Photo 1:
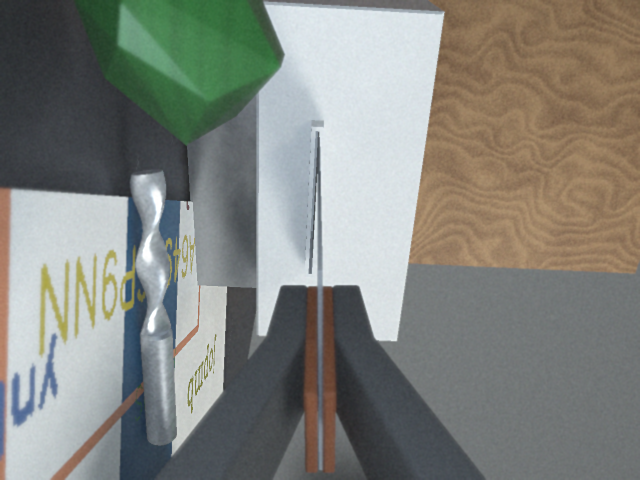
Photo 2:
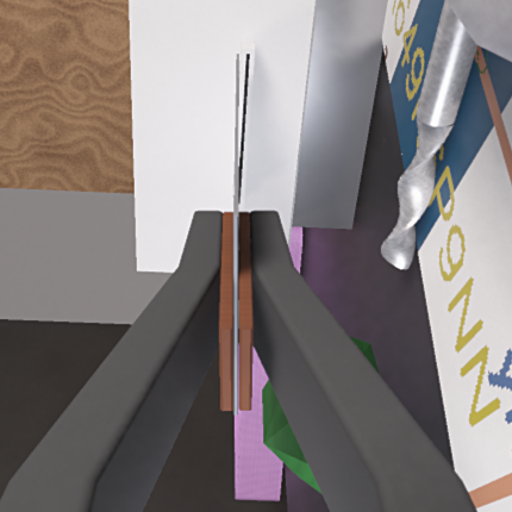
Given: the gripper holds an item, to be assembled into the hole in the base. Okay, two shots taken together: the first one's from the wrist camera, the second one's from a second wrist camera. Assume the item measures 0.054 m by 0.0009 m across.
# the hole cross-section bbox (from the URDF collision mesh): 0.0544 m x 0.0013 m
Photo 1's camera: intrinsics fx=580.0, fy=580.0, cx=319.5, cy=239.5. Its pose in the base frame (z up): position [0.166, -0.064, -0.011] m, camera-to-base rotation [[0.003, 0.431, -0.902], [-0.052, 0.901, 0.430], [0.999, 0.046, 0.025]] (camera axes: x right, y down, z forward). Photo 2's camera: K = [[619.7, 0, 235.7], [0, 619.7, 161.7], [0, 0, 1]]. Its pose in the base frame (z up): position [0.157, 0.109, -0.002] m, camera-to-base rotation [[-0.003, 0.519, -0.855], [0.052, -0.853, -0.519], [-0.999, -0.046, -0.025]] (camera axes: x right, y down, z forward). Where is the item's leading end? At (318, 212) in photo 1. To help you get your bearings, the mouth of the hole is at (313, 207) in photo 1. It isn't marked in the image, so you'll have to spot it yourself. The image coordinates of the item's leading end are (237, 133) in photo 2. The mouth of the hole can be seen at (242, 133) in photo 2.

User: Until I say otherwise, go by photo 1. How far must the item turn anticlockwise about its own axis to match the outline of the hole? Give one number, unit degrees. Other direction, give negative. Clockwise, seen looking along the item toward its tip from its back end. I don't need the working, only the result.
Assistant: -3

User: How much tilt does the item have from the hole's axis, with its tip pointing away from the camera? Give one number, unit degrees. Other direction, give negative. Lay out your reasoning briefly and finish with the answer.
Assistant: If it were straight, the item would be seen about 26° from end-on
It's seen about 25° from end-on
Its back end leans 26 - 25 = 1° nearer to the camera, so its tip points further from the camera
Answer: 1

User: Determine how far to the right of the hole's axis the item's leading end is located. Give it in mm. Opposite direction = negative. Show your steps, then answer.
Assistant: Tip at (318, 212), hole at (313, 207)
Gap along the axis ≈ 2.1 mm
Pushed straight in, it lands at (318, 210)
Its miss has a component of 5.2 px to the right
Scale that way ≈ 2.88 px/mm
Offset = 5.2 / 2.88 = 1.8 mm
Answer: 1.8

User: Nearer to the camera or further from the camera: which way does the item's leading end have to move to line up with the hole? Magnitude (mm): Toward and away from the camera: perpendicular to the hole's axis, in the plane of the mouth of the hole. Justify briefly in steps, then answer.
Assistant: Photo 1: tip at (318, 212), hole at (313, 207)
Photo 2: tip at (237, 133), hole at (242, 133)
Let g be the gap along the axis, d the offset away from photo 1's camera, and s the offset to the right in photo 1
s ≈ 1.8 mm
In photo 1 it looks 1.9 mm out along the axis: 0.43 g + 0.91 d - 0.01 s = 1.9
In photo 2 it looks -0.2 mm out along the axis: 0.43 g - 0.9 d - 0.04 s = -0.2
Solving: g = 2.1 mm, d = 1.1 mm
Answer: 1.1 mm nearer
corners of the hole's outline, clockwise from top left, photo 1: (315, 134), (319, 134), (312, 271), (308, 271)
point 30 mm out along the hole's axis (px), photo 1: (312, 249)
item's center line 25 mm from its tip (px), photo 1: (319, 246)
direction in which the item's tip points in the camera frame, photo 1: [-0.01, -0.46, 0.89]
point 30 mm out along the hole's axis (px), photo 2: (244, 179)
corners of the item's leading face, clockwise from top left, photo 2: (236, 57), (239, 57), (238, 199), (236, 199)
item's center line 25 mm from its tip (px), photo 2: (237, 172)
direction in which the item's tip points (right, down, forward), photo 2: [0.01, -0.49, 0.87]
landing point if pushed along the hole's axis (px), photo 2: (237, 130)

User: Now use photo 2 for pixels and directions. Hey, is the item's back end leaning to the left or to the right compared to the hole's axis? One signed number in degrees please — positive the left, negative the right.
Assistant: 0

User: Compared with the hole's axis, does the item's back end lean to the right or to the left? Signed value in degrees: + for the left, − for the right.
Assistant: 0
